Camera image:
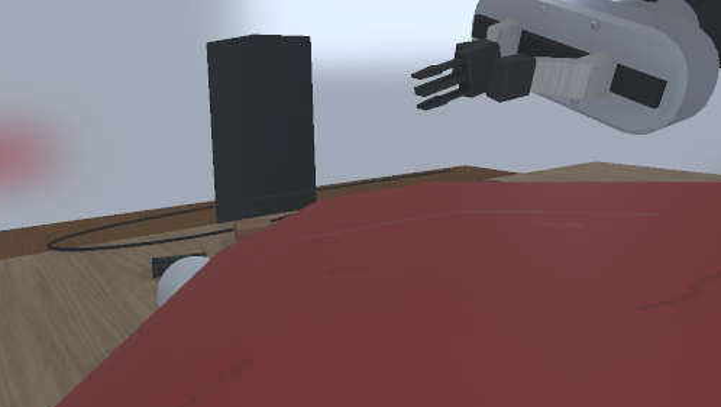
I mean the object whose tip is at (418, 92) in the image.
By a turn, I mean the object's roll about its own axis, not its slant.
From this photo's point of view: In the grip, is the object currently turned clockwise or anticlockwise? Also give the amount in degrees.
Anticlockwise, 14.4°
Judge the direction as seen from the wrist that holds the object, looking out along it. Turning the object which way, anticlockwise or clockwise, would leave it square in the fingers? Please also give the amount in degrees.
Anticlockwise, 14.4°
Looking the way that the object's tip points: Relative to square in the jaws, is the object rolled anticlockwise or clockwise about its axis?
Clockwise
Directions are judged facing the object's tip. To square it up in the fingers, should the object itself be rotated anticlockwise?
No
